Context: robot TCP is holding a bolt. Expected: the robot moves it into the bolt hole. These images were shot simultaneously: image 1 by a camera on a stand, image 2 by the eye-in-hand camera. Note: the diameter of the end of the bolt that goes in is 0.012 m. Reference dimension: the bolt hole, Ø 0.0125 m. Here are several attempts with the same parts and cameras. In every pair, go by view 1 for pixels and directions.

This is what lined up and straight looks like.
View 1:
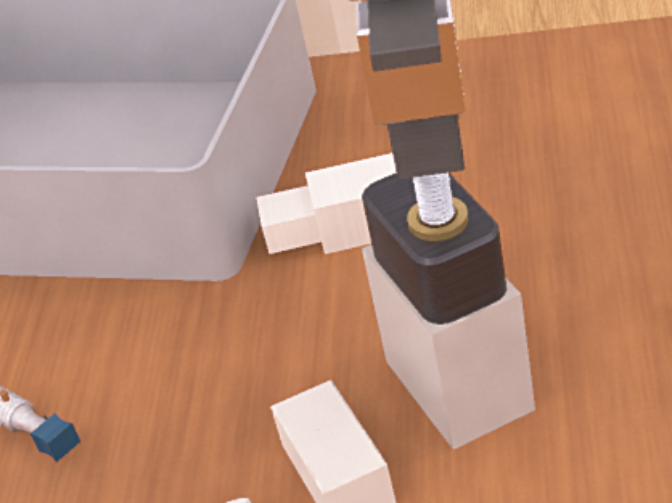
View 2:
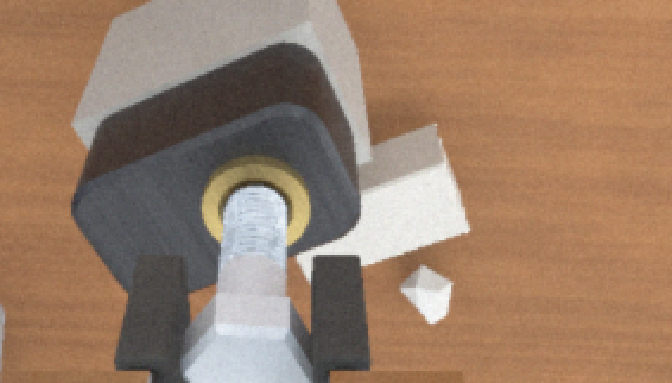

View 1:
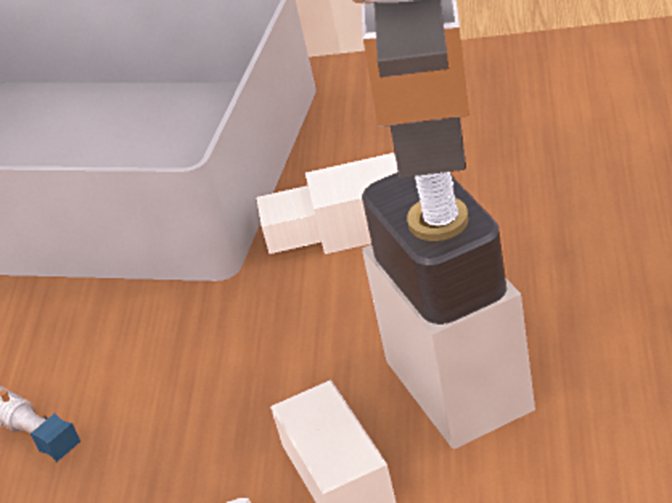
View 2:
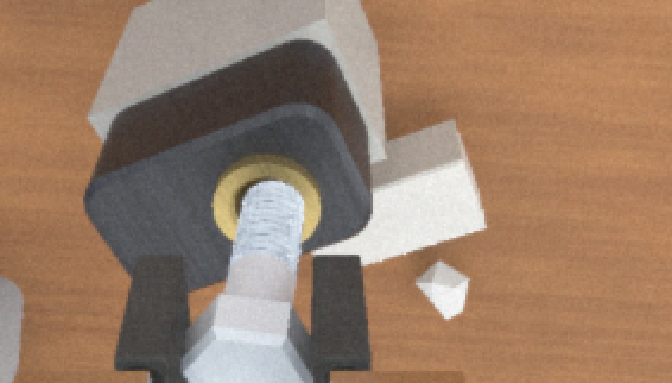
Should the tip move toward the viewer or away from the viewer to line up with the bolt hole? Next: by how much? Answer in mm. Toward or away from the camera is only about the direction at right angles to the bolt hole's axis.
Away, 1.5 mm
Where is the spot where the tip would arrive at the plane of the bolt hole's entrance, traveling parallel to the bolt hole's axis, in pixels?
[441, 216]

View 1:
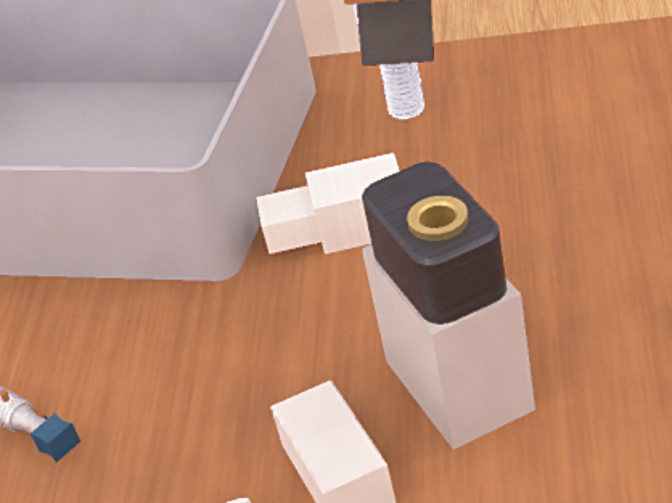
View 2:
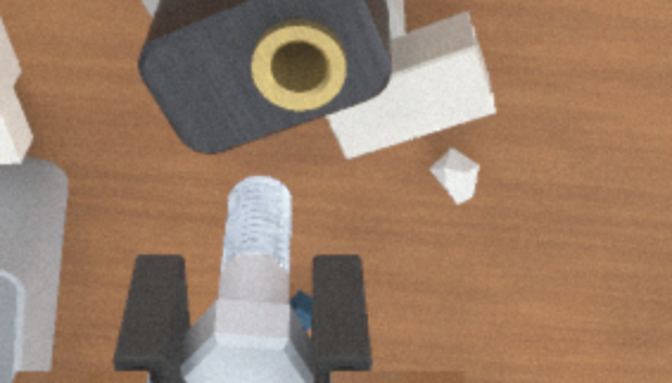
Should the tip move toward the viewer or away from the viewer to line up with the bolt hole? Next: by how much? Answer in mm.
Toward, 5.3 mm
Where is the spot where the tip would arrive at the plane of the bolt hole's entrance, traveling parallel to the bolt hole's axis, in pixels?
[423, 207]

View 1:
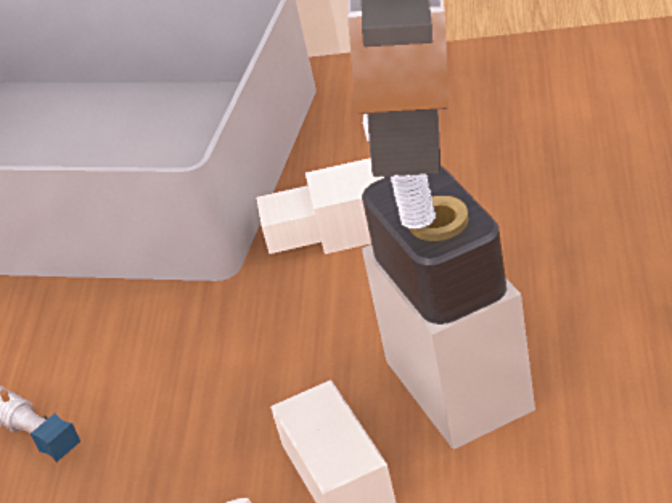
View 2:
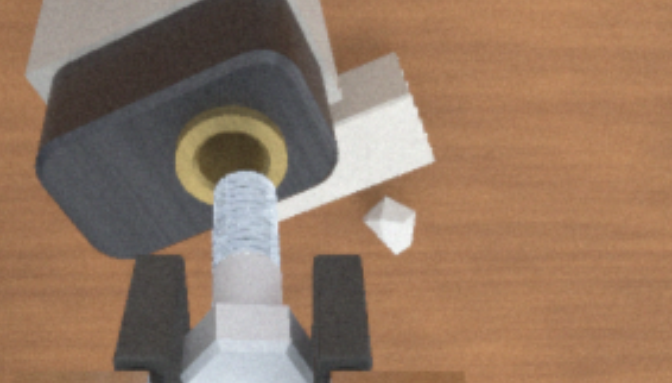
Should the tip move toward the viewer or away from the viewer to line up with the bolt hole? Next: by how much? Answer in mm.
Away, 1.9 mm
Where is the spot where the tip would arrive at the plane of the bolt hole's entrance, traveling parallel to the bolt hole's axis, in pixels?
[418, 221]
